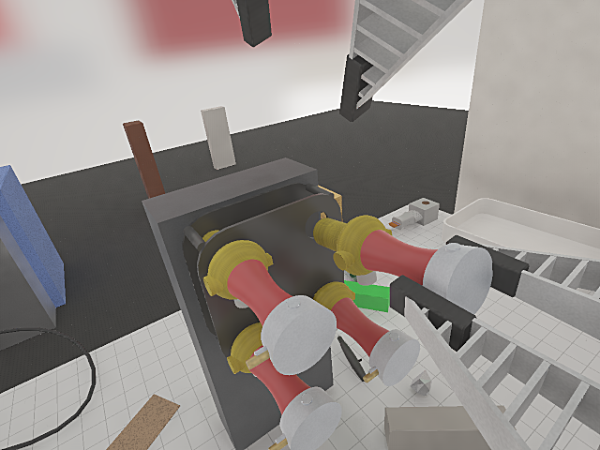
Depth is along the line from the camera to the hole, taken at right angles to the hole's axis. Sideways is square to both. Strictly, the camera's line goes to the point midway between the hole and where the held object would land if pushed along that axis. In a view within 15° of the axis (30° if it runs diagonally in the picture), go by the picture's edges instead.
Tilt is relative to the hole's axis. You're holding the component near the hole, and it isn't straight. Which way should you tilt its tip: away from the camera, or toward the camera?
toward

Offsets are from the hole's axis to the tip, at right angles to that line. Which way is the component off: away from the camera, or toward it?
away

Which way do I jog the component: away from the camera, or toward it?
toward

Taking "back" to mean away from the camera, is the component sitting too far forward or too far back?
too far back

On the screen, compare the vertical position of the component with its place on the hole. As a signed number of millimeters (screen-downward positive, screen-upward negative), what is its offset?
+1.0 mm

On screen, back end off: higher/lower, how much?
Higher, 7°

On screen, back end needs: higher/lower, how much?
Lower, 7°

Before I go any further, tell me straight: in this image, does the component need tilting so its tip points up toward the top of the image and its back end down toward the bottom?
Yes
